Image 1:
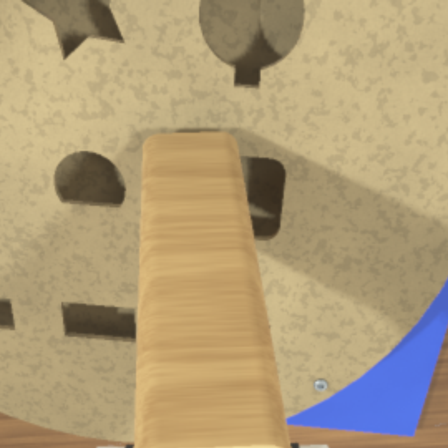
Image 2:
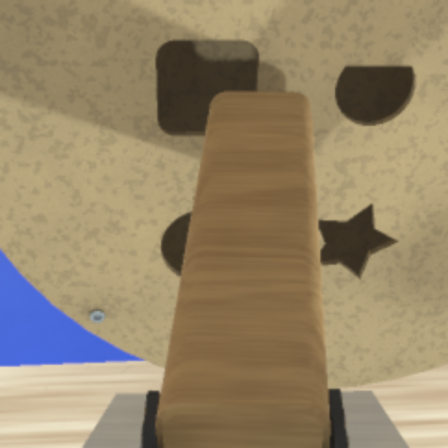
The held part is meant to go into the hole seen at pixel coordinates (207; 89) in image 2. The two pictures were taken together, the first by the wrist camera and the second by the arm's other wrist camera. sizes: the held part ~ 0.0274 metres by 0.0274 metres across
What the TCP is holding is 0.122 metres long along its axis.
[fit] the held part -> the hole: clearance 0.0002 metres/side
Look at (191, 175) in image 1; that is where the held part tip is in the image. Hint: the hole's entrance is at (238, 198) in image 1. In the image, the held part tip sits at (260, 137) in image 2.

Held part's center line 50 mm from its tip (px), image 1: (197, 271)
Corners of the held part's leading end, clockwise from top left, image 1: (145, 136), (233, 133), (232, 211), (151, 214)
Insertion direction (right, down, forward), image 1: [0.09, -0.65, 0.75]
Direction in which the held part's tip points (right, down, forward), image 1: [-0.06, -0.69, 0.72]
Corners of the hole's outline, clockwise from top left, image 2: (155, 39), (260, 39), (255, 135), (157, 136)
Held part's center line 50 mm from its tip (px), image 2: (255, 233)
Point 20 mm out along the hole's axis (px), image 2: (213, 124)
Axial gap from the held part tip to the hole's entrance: 8 mm
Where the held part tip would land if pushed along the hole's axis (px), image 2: (257, 123)
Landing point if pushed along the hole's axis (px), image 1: (194, 163)
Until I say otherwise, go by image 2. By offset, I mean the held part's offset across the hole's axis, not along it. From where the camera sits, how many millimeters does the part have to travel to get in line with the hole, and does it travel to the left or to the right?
12 mm, to the left
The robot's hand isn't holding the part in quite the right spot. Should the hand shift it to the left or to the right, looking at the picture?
It should shift it to the left.
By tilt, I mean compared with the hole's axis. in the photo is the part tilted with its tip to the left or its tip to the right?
right
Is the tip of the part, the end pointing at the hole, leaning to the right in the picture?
Yes
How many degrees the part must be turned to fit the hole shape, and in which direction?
3° clockwise
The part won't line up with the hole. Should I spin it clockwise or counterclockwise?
Spin it 3° clockwise.
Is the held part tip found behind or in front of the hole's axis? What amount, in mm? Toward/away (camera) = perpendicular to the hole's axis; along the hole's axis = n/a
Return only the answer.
Behind, 13 mm
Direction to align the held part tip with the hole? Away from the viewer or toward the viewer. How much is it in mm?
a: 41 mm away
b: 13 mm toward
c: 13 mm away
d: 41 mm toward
b
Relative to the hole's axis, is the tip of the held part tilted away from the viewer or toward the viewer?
Away
